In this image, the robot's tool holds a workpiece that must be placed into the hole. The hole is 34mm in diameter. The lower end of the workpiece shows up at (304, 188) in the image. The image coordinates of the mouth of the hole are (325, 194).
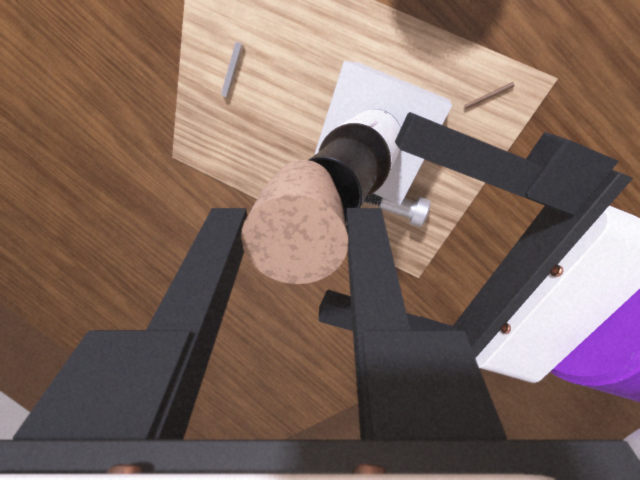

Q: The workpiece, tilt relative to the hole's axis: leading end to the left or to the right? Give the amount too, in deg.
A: 17° left
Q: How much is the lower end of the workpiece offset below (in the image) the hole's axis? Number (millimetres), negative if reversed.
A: -6.1
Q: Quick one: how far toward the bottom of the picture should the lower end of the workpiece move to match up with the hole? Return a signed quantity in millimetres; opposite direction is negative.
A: 6.1
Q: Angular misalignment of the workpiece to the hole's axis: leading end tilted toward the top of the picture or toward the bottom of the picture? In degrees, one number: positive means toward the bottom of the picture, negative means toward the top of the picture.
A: -5
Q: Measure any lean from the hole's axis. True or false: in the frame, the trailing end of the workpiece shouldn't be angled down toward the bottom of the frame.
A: True
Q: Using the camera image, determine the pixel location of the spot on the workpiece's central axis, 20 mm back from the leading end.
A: (300, 209)
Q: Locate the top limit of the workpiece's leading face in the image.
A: (302, 159)
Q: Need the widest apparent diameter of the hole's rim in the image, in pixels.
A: 70
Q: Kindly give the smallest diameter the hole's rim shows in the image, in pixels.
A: 62
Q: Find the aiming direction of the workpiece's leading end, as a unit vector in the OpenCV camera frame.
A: [0.00, -0.55, 0.84]
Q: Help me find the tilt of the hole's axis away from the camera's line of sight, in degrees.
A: 27
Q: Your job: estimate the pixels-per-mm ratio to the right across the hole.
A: 2.0
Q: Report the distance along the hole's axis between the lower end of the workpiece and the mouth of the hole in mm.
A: 11.3 mm
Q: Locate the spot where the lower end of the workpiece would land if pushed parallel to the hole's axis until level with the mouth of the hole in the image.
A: (312, 181)
